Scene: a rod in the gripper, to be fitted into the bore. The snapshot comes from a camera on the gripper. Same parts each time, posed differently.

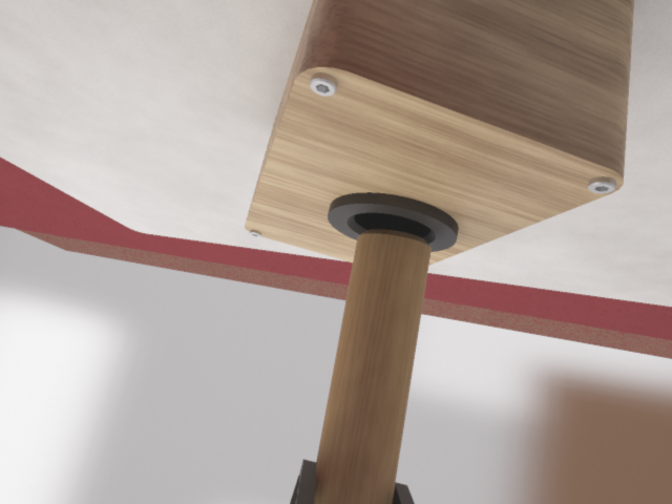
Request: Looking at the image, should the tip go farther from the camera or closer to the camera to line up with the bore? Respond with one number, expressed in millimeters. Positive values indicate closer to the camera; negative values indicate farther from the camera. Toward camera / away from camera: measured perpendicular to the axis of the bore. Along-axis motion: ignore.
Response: 2
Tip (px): [394, 238]

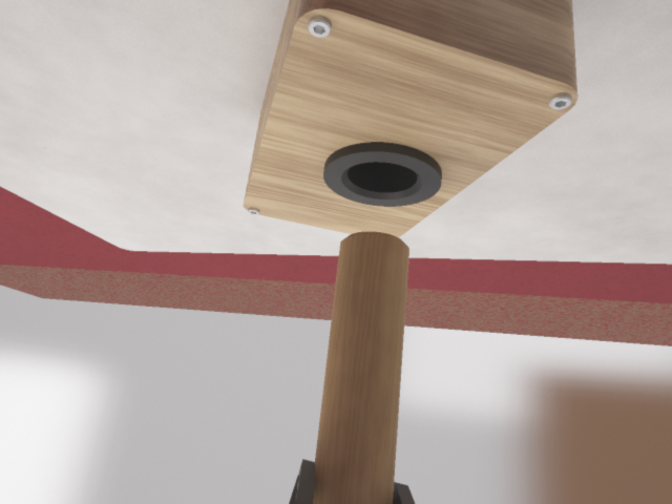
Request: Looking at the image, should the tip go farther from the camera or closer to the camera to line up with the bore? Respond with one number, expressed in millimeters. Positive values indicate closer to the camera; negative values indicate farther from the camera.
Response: 4
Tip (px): [375, 242]

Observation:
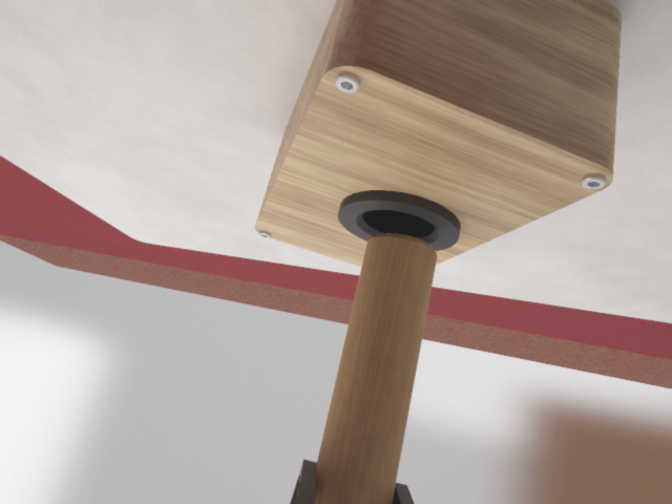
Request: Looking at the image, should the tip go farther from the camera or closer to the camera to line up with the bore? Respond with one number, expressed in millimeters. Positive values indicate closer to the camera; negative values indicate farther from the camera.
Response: 1
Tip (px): [402, 244]

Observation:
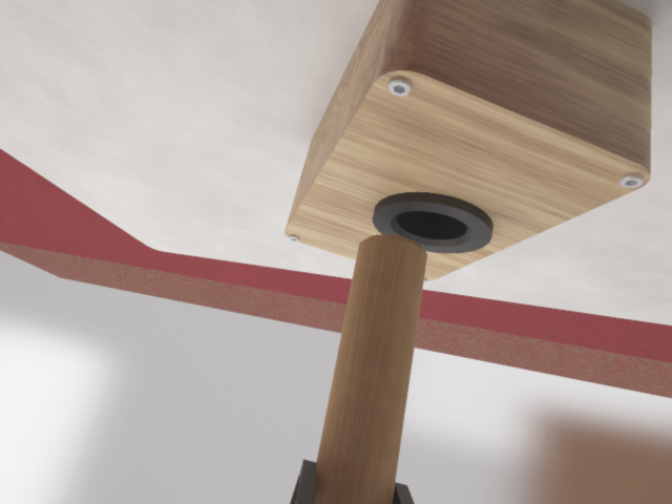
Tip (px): [393, 246]

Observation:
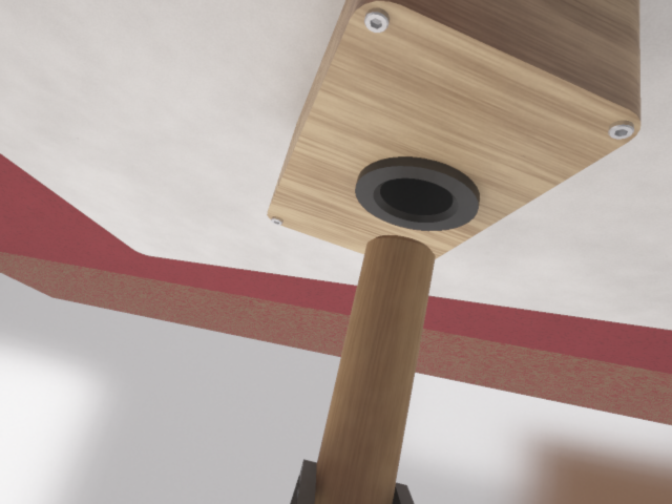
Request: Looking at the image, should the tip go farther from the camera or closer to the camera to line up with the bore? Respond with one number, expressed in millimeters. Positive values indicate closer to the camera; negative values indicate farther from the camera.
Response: 10
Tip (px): [401, 246]

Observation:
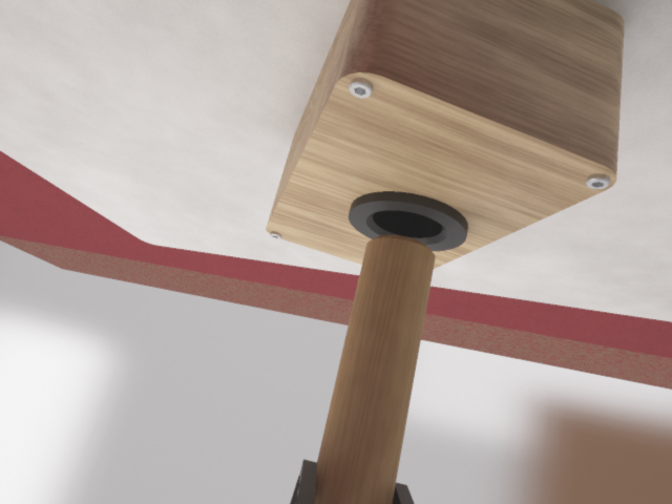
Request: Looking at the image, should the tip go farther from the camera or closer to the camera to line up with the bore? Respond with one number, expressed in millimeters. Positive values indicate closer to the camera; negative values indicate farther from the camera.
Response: 0
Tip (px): [401, 246]

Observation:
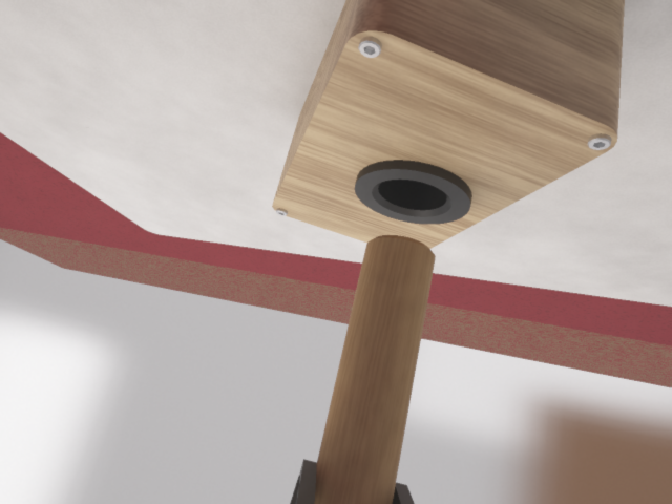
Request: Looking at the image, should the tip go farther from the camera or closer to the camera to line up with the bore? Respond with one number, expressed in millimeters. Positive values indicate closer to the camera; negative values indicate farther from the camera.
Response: 0
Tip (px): [401, 246]

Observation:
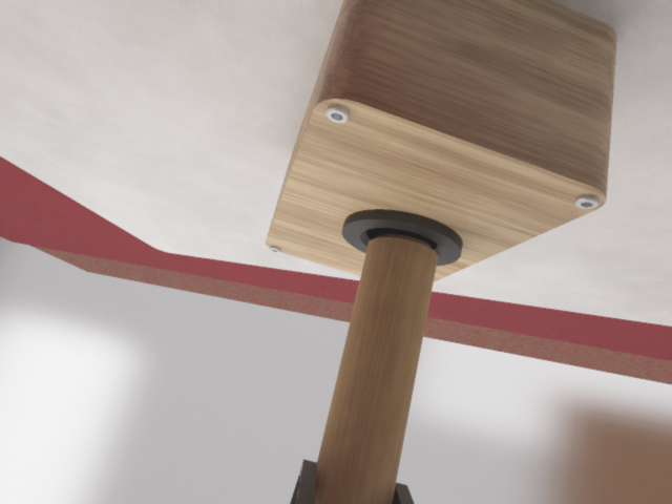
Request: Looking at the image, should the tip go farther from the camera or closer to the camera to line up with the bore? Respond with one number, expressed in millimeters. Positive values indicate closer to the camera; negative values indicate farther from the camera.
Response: -2
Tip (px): [403, 245]
